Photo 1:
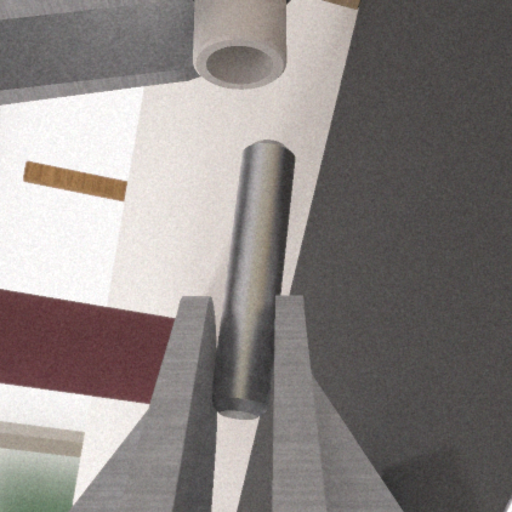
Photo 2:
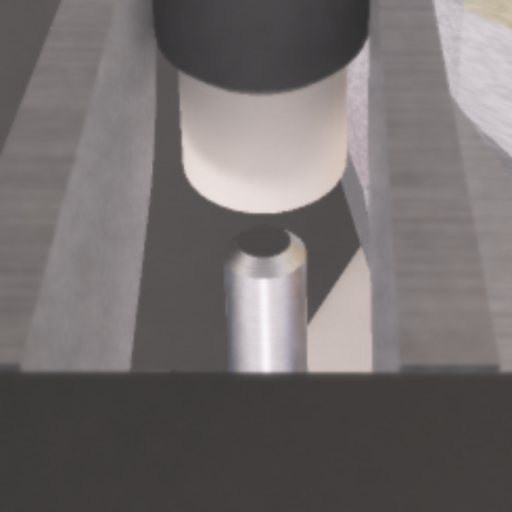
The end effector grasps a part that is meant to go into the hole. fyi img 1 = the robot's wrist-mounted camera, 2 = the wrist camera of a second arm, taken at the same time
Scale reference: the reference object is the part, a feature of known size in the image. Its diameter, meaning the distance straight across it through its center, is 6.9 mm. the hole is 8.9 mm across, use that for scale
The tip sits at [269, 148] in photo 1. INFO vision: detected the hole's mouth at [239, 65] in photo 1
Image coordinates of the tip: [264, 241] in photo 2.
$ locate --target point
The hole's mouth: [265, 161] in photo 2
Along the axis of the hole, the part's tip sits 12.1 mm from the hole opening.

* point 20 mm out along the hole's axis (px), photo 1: [237, 202]
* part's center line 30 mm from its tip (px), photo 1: [243, 372]
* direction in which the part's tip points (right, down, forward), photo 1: [0.10, -0.94, 0.33]
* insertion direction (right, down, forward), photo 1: [0.00, -0.95, 0.32]
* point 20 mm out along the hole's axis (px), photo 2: [268, 343]
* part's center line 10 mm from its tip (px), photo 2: [267, 334]
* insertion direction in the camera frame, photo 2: [0.02, -0.83, -0.56]
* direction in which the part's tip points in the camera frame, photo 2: [0.00, -0.88, -0.48]
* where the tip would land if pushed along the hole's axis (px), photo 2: [261, 128]
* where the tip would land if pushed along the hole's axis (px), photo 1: [269, 67]

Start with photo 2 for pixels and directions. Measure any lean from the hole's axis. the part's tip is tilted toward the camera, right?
no

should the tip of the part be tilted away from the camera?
no

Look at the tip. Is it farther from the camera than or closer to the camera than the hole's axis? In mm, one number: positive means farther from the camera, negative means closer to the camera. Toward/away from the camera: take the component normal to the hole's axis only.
4.0
